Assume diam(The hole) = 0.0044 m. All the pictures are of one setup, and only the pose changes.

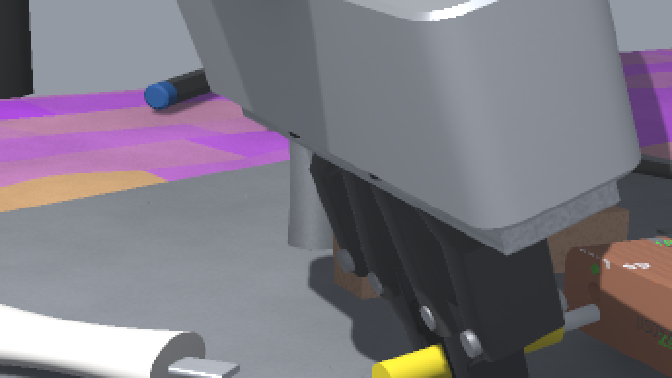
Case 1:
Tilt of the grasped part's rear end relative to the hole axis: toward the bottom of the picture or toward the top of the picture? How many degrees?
Down, 7°

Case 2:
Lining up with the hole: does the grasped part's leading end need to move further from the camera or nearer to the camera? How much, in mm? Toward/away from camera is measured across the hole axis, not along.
Further, 2.4 mm

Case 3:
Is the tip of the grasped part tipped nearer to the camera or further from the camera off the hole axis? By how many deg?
Further, 3°

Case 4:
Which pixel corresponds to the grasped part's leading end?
(594, 312)

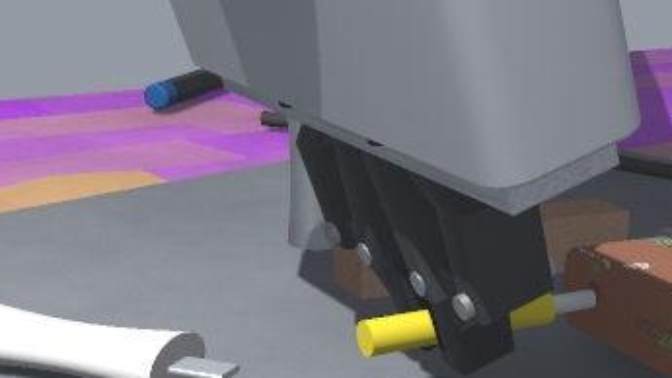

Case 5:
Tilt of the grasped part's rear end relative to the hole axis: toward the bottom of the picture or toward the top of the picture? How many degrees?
Down, 1°

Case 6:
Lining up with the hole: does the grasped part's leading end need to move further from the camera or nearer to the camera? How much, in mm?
Nearer, 0.4 mm

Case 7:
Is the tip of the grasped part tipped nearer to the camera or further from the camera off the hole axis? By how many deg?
Nearer, 1°

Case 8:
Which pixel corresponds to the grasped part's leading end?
(591, 298)

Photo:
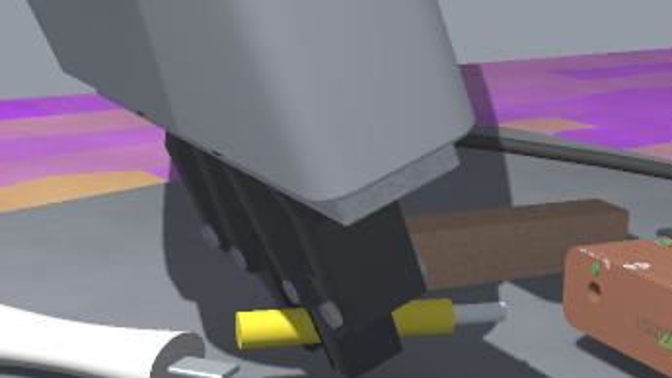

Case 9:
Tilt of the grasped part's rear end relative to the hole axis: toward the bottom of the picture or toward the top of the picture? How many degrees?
Up, 4°

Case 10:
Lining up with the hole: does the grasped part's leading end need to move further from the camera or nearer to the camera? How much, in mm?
Nearer, 2.8 mm

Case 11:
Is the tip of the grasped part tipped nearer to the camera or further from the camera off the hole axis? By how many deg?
Nearer, 13°

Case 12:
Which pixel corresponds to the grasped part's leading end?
(503, 311)
